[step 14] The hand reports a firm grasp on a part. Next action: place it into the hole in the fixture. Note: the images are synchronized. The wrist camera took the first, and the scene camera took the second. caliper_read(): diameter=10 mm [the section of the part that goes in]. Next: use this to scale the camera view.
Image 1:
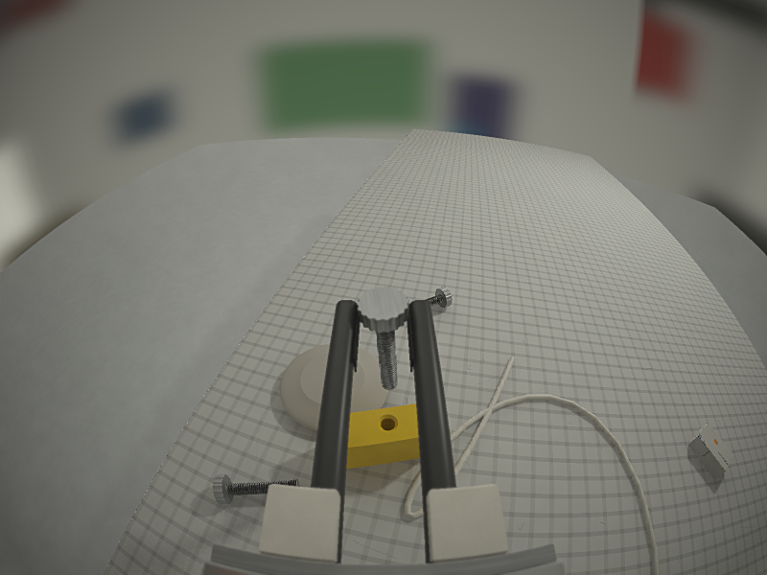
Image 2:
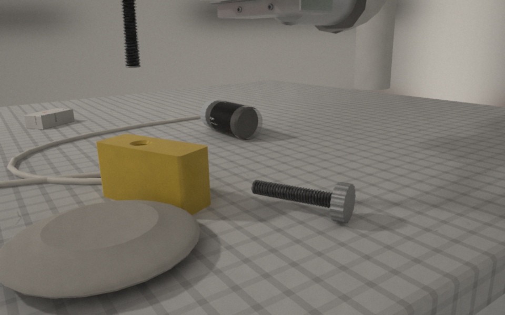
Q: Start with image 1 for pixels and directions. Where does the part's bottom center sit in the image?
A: (389, 383)
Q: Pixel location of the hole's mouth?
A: (387, 423)
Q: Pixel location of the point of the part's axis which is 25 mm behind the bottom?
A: (387, 357)
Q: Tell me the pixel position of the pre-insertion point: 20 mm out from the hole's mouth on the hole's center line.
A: (388, 409)
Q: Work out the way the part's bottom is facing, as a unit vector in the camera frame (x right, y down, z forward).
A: [0.06, 0.79, 0.62]
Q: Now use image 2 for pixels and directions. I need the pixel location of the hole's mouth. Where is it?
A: (140, 142)
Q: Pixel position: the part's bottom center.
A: (133, 66)
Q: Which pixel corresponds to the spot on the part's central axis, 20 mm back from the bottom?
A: (130, 34)
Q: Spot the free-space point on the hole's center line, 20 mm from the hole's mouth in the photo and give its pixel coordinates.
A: (137, 114)
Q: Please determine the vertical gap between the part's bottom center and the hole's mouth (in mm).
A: 50.8
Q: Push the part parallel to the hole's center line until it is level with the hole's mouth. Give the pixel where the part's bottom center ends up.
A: (141, 142)
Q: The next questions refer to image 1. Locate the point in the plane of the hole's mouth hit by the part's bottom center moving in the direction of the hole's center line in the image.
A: (388, 423)
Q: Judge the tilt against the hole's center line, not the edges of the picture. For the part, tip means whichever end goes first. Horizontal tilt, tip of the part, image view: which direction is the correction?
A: Left
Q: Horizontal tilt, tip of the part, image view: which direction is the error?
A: Right
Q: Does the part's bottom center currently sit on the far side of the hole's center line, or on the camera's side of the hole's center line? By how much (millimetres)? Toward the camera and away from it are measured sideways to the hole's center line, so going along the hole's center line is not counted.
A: 0.6 mm to the camera's side
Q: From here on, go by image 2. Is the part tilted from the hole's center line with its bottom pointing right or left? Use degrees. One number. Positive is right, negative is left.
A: -2
